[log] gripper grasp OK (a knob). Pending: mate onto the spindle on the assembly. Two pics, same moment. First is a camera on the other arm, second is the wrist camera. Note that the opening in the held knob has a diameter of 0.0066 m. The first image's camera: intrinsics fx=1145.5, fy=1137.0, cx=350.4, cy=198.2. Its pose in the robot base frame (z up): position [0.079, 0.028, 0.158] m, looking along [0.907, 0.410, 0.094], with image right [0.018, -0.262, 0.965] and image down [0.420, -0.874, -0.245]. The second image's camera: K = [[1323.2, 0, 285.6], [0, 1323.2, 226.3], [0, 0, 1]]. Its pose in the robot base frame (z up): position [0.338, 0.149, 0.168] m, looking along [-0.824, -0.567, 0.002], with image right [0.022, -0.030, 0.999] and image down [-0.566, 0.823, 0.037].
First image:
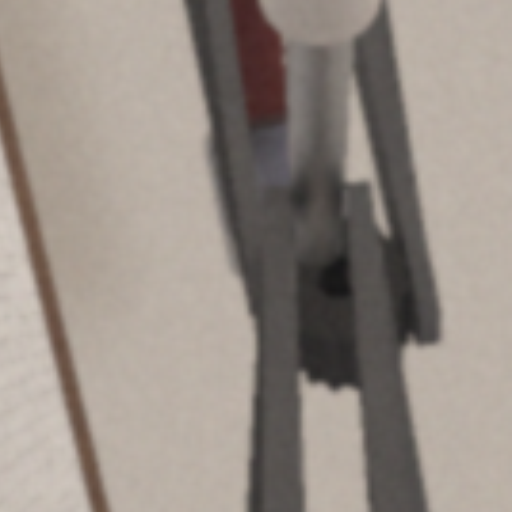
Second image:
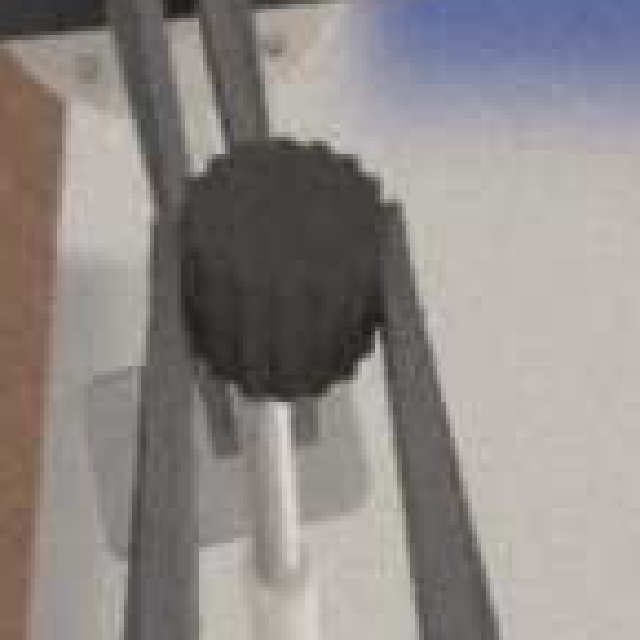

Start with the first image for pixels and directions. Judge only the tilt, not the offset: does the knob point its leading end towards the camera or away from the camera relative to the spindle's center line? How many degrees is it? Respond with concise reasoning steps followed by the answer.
Leading end at (339, 276)
10 mm back along its center line: (343, 310)
If it were straight, that would be at (337, 302)
The difference has a component of 8.1 px towards the camera
At about 6.58 px/mm, that's 8.1 / 6.58 = 1.2 mm
Its tail end leans asin(1.2 / 10) = 7° that way, so its leading end points away from the camera
Answer: 7° away

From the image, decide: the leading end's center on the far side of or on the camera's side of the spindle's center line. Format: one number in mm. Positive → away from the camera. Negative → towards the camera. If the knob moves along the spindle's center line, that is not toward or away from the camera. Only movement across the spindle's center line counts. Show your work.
Leading end at (339, 276), spindle at (317, 246)
Gap along the axis ≈ 6.7 mm
Pushed straight on, it lands at (340, 257)
Its miss has a component of 10.9 px towards the camera
Scale that way ≈ 7.06 px/mm
Offset = 10.9 / 7.06 = 1.5 mm
Answer: -1.5

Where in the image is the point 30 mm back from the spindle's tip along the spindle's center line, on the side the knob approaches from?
(316, 322)

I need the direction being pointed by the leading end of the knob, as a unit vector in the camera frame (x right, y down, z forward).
[-0.05, -0.54, -0.84]

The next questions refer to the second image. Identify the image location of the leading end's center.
(282, 323)

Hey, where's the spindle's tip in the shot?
(259, 376)

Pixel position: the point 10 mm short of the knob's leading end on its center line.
(283, 258)

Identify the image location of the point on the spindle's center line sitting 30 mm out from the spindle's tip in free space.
(243, 208)

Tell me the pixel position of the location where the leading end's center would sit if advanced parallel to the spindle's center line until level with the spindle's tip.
(284, 356)

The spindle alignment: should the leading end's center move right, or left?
Left
